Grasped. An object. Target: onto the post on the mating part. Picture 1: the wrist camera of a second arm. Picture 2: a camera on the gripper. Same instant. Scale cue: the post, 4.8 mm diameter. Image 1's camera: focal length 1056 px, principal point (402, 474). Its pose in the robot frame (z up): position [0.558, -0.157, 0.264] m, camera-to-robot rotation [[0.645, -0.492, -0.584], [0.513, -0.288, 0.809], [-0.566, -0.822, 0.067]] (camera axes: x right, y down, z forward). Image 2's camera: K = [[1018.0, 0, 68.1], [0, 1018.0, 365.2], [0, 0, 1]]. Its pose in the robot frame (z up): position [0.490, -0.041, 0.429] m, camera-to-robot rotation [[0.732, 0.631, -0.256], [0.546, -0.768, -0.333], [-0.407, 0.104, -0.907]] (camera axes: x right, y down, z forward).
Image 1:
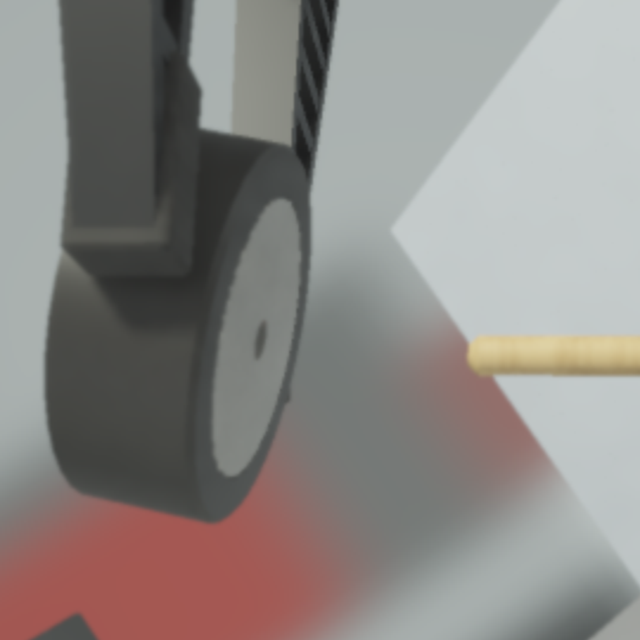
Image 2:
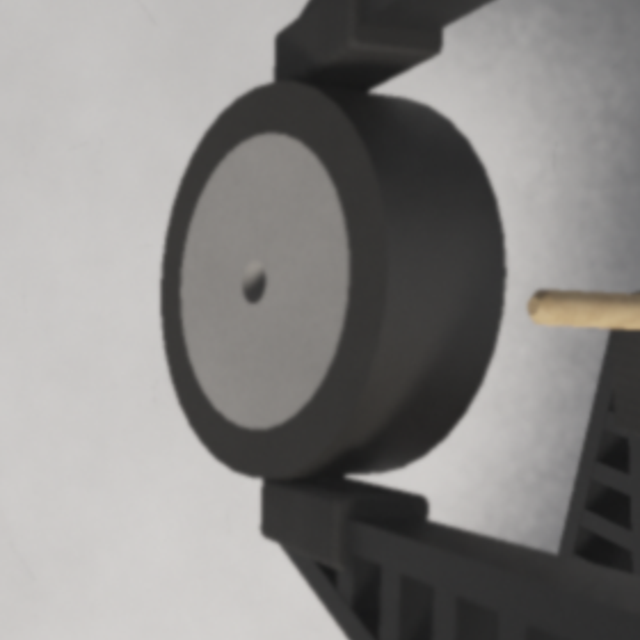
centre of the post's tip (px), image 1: (468, 355)
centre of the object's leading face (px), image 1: (260, 340)
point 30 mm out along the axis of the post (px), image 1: (223, 354)
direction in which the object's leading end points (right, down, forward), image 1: [0.97, 0.22, -0.09]
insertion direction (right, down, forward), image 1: [1.00, 0.01, -0.08]
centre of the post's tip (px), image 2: (532, 306)
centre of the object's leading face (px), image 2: (364, 287)
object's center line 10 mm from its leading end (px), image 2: (298, 284)
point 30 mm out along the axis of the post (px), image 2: (324, 296)
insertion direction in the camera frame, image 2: [0.98, 0.03, 0.20]
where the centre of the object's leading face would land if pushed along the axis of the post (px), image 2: (543, 296)
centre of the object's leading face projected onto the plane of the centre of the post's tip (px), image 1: (469, 341)

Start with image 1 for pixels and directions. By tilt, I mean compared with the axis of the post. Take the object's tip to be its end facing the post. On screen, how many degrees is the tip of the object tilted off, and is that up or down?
12°, down

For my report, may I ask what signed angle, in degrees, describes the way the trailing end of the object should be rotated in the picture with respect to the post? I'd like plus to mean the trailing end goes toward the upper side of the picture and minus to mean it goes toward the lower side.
-12°

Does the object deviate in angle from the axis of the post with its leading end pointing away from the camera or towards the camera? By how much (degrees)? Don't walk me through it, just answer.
2° towards

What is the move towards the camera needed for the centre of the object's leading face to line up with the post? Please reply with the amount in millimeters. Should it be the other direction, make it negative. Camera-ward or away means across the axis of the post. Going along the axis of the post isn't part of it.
1.7

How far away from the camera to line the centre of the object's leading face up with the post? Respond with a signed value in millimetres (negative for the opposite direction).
-1.7

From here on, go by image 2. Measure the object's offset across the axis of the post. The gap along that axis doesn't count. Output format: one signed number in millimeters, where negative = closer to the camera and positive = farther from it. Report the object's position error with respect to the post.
-2.1

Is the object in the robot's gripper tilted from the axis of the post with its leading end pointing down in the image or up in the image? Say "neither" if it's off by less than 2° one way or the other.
neither

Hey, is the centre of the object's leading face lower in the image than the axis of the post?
no
